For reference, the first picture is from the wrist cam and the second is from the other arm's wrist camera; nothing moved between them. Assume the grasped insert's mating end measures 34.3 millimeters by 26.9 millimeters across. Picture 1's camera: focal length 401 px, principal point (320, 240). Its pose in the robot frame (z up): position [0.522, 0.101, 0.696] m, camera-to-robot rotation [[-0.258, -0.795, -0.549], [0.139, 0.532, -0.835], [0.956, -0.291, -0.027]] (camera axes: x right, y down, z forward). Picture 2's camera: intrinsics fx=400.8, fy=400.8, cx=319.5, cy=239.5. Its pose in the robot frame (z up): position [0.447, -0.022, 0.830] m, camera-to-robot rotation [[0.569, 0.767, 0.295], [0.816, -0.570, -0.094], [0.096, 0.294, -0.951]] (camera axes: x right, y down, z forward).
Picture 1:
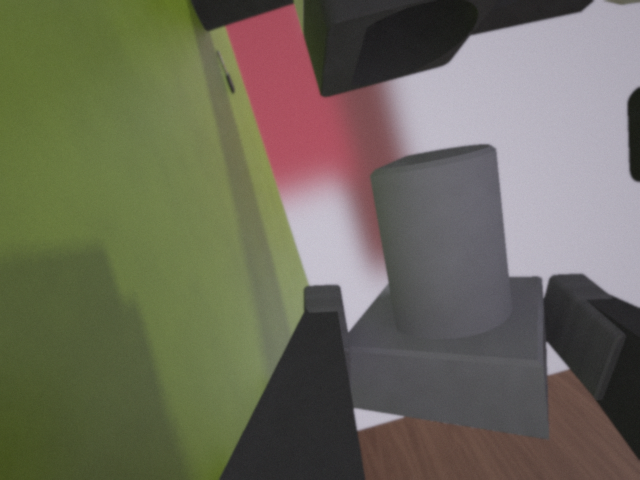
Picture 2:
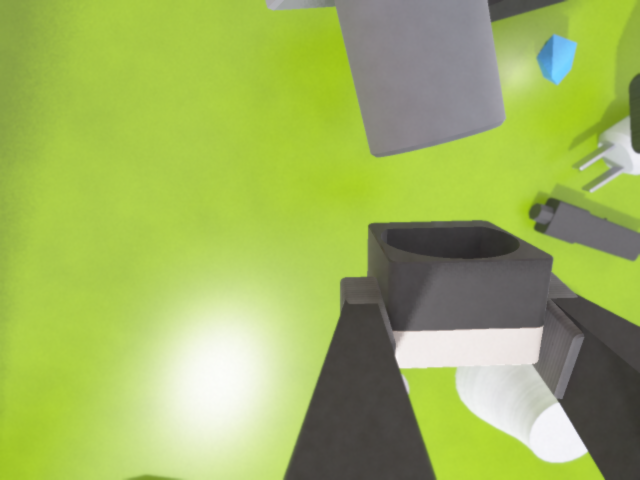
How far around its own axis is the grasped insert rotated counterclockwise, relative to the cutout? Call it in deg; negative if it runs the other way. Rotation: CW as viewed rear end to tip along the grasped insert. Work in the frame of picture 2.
33.5
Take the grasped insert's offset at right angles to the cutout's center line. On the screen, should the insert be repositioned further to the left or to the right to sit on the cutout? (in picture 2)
It should be repositioned further to the right.
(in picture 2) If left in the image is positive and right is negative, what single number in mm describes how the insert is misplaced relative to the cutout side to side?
+4.7 mm
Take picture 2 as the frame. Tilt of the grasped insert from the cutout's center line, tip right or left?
right
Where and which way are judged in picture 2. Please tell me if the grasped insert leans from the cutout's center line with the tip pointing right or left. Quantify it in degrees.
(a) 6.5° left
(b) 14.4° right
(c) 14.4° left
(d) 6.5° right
b
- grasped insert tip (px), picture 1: (423, 156)
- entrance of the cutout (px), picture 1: (400, 49)
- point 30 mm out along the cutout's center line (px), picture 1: (434, 166)
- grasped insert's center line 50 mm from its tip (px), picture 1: (448, 331)
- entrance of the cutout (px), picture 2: (447, 237)
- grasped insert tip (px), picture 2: (435, 141)
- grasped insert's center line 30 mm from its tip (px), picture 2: (410, 19)
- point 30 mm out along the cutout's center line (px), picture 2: (455, 126)
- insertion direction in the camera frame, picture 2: [0.02, 0.96, 0.28]
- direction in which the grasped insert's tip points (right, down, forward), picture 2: [0.26, 0.94, 0.22]
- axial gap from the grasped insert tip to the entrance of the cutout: 0.0263 m
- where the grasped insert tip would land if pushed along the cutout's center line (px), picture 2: (429, 237)
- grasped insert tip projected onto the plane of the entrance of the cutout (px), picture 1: (395, 58)
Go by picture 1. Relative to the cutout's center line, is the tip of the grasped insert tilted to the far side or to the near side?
near side
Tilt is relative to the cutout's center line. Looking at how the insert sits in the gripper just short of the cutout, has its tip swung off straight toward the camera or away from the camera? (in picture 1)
Its tip has swung 12.2° toward the camera.
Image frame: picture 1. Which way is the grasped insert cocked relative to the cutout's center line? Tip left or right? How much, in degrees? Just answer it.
right, 7.8°
